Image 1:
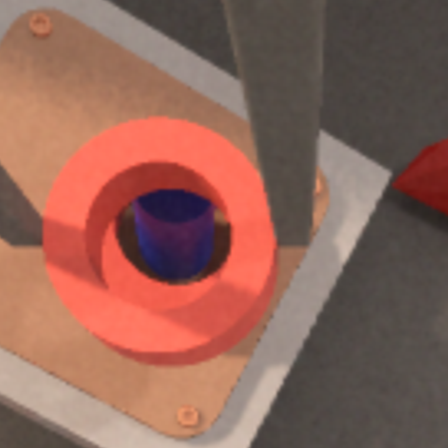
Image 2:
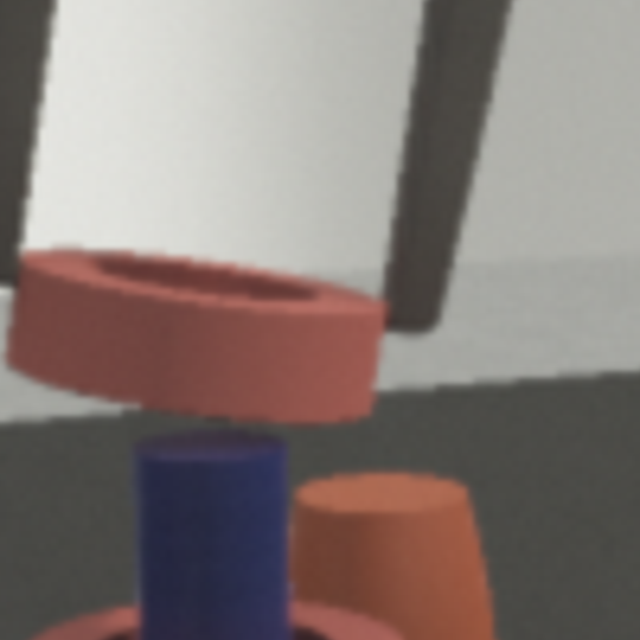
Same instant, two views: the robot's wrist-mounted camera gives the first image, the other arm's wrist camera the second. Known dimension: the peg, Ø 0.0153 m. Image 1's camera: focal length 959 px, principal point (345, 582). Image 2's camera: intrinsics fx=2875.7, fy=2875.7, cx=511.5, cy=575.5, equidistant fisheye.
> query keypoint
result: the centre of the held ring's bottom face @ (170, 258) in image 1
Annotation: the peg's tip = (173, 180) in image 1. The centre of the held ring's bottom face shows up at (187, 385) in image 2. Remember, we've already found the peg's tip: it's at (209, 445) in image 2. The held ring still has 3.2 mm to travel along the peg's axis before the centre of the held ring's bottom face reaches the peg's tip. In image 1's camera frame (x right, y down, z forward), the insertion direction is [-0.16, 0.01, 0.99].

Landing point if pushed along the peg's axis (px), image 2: (188, 415)
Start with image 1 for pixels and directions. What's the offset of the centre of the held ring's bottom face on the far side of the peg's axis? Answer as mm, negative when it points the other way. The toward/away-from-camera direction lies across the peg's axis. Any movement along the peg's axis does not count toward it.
-14.9
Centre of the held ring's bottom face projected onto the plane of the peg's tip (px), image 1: (171, 264)
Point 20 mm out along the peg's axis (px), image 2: (205, 243)
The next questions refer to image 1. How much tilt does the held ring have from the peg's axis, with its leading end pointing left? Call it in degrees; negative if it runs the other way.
-9
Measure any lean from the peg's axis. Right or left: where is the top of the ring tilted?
left
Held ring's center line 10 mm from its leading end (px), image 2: (201, 289)
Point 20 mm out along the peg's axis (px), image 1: (171, 127)
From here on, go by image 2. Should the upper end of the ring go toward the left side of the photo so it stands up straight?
Yes
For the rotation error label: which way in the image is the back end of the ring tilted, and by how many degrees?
Right, 9°
